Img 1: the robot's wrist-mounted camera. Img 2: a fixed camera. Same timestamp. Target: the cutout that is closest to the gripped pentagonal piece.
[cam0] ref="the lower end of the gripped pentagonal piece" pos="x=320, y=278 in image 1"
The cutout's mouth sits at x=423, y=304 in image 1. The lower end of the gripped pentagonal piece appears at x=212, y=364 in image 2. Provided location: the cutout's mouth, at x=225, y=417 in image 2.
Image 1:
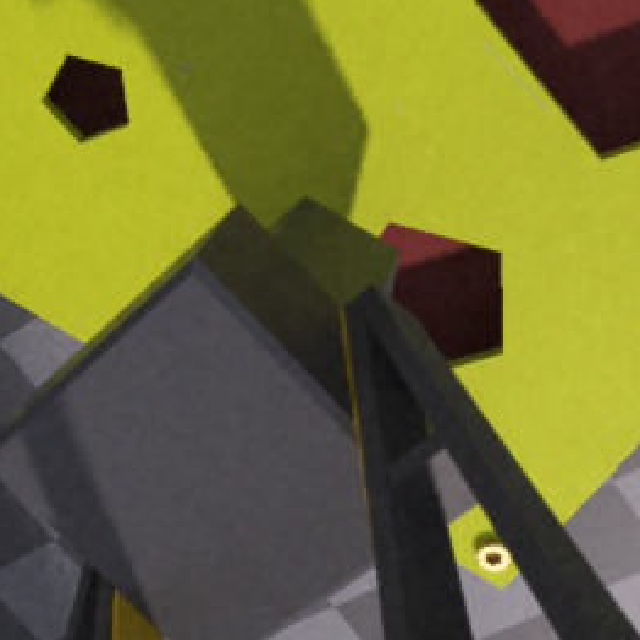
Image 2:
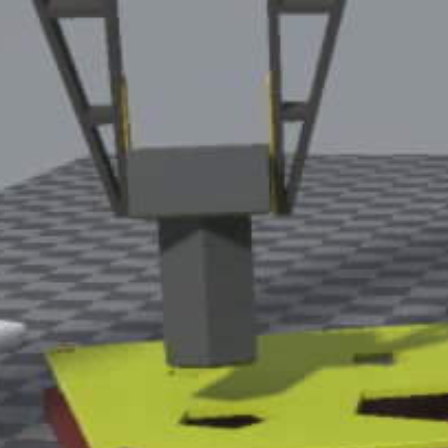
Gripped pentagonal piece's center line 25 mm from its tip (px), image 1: x=274, y=357
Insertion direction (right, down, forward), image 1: [0.17, -0.47, 0.87]
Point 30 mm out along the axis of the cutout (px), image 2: x=221, y=299
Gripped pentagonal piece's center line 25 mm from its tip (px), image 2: x=207, y=267
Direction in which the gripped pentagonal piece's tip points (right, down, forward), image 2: [0.04, 0.98, 0.18]
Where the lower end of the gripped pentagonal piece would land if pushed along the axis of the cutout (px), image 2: x=214, y=403
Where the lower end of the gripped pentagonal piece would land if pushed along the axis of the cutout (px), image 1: x=329, y=247
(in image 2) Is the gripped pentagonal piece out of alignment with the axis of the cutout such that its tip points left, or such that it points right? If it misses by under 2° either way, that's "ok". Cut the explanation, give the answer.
ok
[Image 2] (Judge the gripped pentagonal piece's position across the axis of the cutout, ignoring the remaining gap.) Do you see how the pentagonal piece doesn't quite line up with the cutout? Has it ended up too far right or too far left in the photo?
It's ended up too far left.
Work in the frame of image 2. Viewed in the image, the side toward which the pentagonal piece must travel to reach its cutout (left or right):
Right
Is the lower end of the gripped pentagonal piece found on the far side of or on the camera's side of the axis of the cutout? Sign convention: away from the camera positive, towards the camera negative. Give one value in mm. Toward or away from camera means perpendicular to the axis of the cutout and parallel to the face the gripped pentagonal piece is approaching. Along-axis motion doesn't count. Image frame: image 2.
15.9
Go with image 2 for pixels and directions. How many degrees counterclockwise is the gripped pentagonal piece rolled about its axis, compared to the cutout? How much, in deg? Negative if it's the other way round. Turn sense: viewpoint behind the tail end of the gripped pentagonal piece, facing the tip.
-13
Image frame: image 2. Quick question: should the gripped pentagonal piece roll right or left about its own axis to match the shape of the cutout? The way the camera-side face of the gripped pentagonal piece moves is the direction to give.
Right
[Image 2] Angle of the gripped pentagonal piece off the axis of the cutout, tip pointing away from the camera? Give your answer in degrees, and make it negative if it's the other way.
-7
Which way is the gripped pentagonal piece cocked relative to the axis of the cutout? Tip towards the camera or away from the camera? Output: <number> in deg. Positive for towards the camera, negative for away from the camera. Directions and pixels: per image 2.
7
